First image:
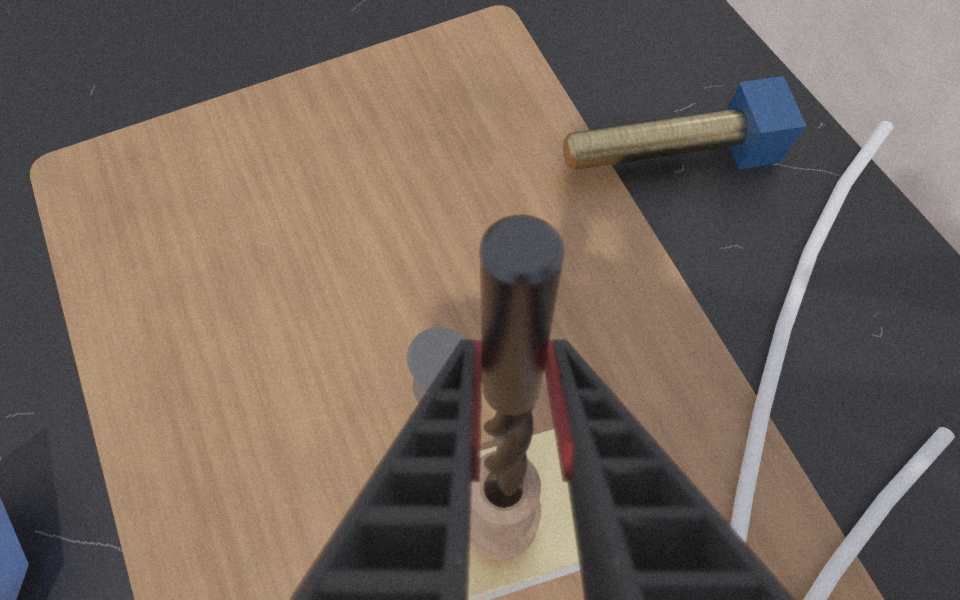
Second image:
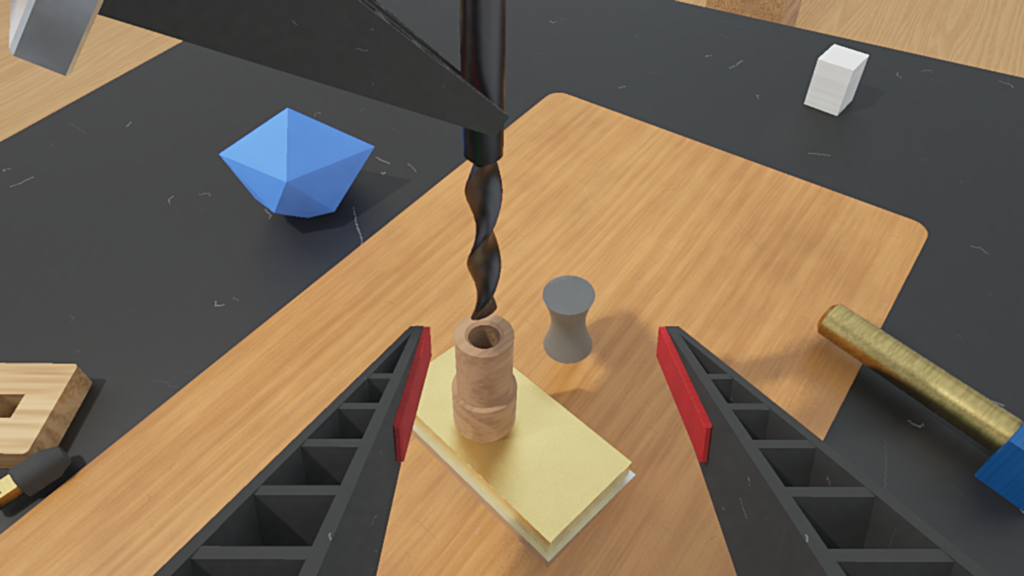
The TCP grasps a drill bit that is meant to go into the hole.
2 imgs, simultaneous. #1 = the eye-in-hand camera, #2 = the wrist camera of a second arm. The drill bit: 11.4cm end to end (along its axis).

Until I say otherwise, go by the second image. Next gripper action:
It's lined up and straight, so push it straight in.
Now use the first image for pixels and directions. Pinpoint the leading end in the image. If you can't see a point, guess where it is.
(504, 475)
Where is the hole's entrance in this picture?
(503, 486)
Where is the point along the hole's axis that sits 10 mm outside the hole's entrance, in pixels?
(504, 477)
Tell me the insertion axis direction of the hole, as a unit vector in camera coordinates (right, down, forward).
[0.01, 0.49, 0.87]
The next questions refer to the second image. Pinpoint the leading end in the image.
(484, 312)
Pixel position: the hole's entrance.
(484, 334)
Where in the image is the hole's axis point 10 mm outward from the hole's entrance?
(484, 315)
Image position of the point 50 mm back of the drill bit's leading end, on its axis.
(483, 193)
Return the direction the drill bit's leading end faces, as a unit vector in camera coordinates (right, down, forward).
[-0.03, 0.72, 0.69]
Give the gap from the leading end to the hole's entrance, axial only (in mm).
11.5 mm
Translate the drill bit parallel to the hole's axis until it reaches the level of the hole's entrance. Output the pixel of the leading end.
(484, 334)
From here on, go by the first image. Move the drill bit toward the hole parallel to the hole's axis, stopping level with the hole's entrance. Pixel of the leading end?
(503, 486)
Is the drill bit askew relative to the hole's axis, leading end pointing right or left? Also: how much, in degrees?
0 deg
